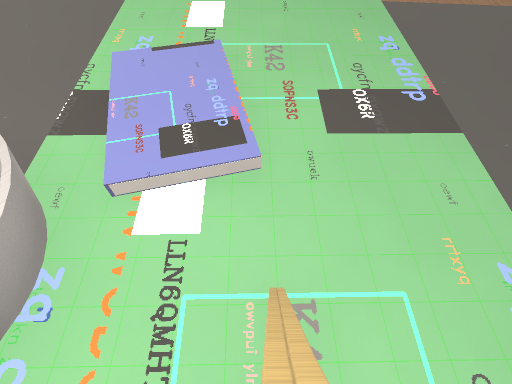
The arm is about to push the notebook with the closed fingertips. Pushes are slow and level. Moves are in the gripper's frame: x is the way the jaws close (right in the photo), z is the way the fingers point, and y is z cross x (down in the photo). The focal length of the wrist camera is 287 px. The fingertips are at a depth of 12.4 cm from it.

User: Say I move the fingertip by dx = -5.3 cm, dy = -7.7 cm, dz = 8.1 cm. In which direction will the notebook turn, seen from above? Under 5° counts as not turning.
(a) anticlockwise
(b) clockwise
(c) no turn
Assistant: c
